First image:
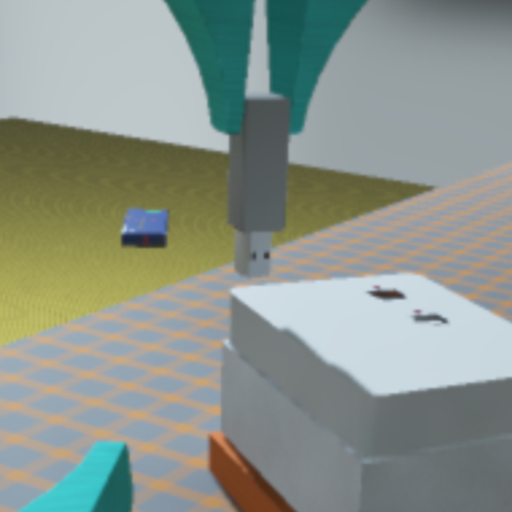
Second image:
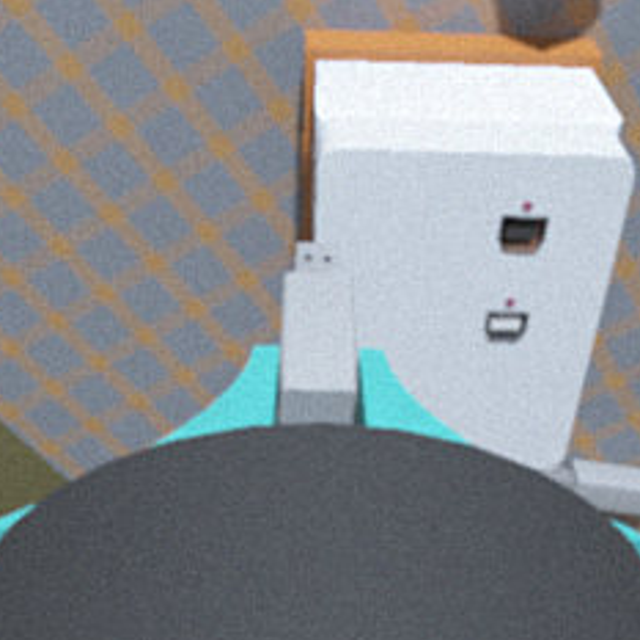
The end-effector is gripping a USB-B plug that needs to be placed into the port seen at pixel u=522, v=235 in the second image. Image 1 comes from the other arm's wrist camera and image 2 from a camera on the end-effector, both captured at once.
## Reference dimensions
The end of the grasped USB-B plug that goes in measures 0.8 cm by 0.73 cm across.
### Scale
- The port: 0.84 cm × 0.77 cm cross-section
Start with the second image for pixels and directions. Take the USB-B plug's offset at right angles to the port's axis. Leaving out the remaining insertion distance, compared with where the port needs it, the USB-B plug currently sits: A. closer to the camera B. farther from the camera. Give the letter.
A

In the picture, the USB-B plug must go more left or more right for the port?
More right

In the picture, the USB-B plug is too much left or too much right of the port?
Too much left

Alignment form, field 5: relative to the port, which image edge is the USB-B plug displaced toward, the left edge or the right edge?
Left edge
